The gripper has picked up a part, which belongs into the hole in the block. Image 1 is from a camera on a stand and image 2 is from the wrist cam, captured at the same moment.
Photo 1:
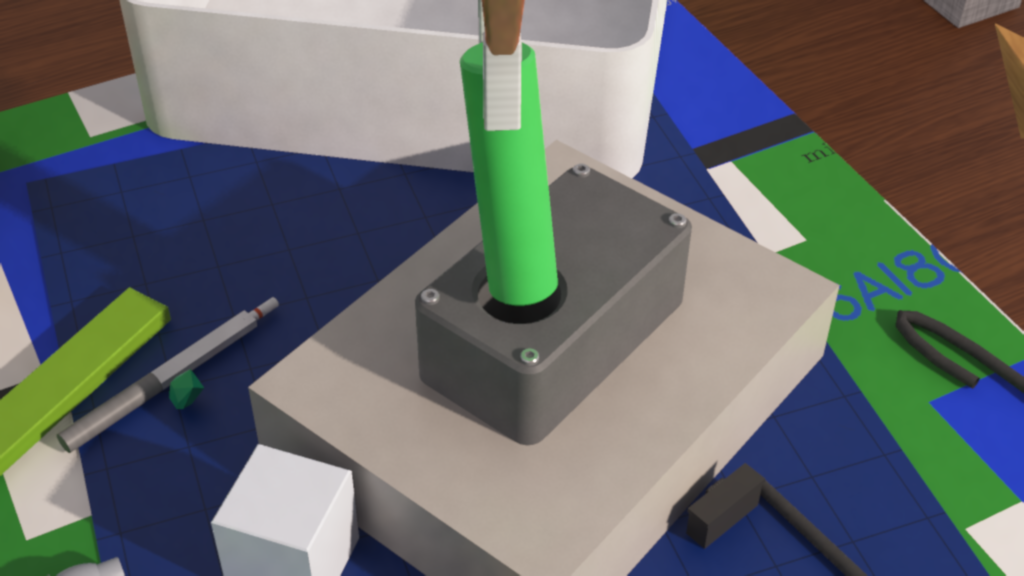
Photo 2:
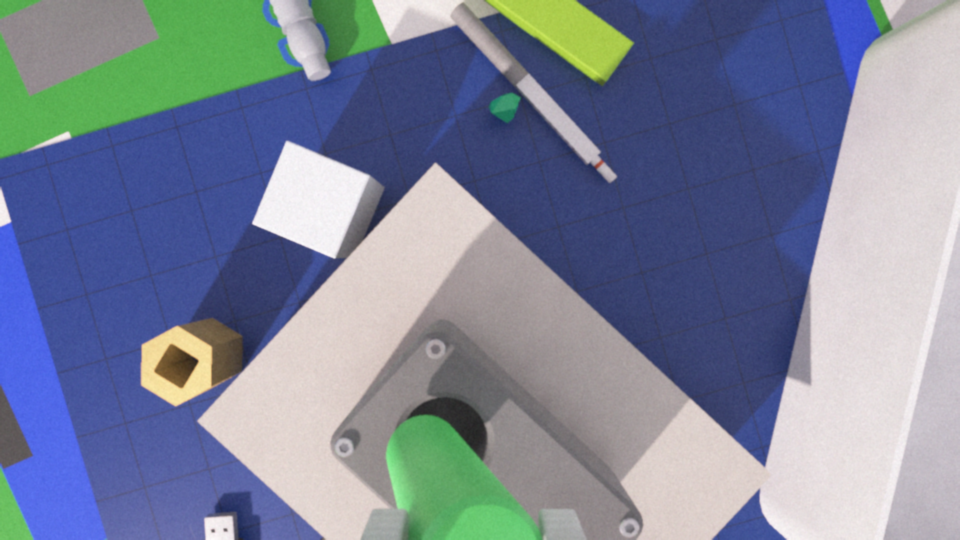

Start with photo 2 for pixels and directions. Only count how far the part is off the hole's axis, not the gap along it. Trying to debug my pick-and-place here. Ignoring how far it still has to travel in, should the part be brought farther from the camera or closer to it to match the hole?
Closer
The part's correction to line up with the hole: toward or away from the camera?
Toward
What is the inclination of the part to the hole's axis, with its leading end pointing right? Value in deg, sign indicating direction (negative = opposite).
-10
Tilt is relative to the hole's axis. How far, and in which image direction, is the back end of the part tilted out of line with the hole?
10° to the right
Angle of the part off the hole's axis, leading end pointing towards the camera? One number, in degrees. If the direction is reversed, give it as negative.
-8
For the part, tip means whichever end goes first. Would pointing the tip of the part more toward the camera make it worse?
No
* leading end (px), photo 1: [523, 287]
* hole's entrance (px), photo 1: [519, 289]
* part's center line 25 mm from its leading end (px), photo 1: [515, 220]
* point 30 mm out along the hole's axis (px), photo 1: [520, 221]
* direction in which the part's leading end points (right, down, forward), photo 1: [0.10, 0.82, 0.56]
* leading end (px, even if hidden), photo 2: [423, 452]
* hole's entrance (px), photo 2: [443, 442]
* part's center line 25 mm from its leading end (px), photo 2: [435, 474]
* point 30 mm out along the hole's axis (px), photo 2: [438, 479]
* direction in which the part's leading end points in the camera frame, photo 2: [-0.20, 0.08, 0.98]
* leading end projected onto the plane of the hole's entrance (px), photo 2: [425, 445]
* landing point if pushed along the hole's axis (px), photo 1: [523, 301]
